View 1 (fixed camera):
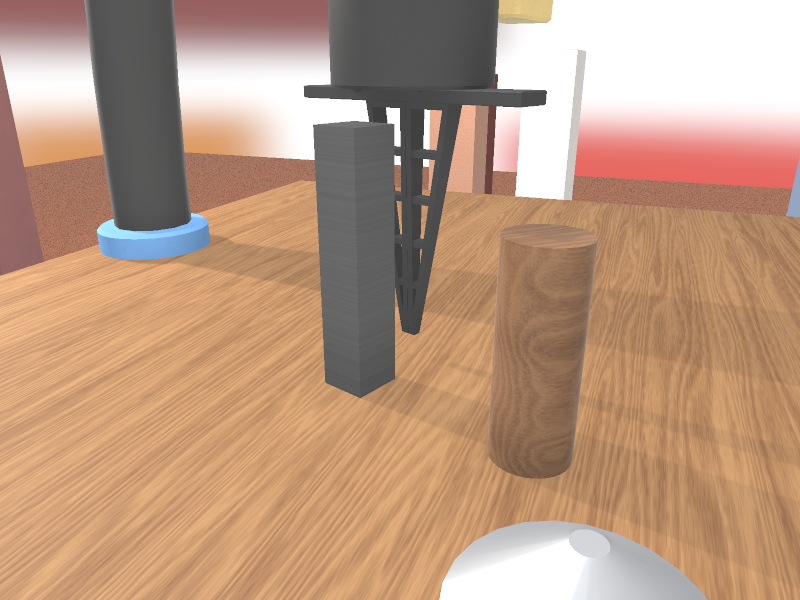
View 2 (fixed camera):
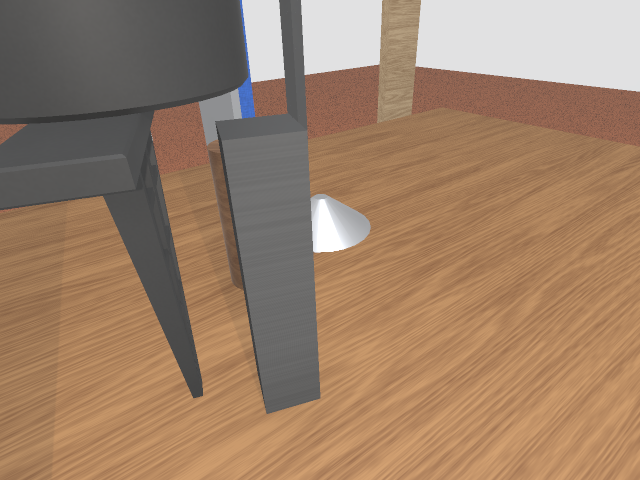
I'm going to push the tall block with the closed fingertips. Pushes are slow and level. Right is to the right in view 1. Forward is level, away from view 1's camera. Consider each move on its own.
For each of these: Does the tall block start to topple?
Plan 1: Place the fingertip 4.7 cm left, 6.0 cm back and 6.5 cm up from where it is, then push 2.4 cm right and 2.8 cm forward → Yes.
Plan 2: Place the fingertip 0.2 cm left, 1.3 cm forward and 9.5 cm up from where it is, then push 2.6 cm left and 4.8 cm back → Yes.
